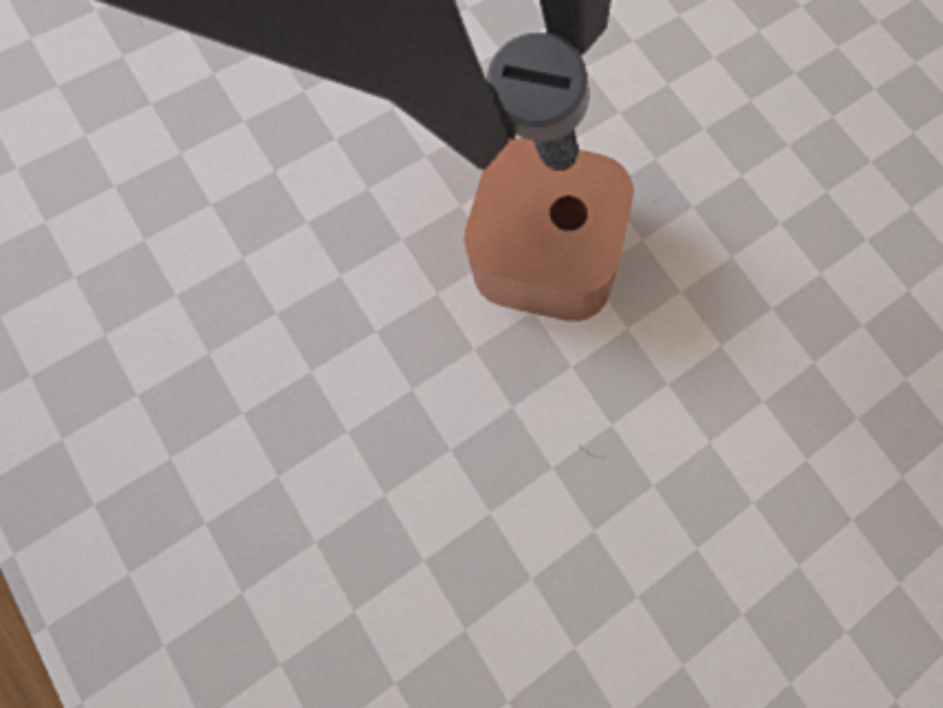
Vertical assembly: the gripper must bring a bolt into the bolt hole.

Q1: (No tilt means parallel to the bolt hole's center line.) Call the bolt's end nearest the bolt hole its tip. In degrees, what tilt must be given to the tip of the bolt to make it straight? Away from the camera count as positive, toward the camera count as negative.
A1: -10°
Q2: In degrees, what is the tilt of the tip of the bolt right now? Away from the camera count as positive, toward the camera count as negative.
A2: +10°
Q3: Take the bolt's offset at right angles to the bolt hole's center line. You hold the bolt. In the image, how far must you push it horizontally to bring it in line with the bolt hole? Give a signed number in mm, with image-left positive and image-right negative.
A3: -3 mm
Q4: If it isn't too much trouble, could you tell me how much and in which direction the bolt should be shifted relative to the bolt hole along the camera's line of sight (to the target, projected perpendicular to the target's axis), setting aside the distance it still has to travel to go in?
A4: 5 mm toward the camera
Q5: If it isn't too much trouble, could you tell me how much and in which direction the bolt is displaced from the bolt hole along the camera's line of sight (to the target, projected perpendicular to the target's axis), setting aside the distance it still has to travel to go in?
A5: 5 mm away from the camera
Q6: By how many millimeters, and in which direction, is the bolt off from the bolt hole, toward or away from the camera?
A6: 5 mm away from the camera
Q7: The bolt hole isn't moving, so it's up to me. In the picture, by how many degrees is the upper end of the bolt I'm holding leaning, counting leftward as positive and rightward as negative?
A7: 6°
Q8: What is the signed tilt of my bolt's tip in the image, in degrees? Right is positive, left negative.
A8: 6°
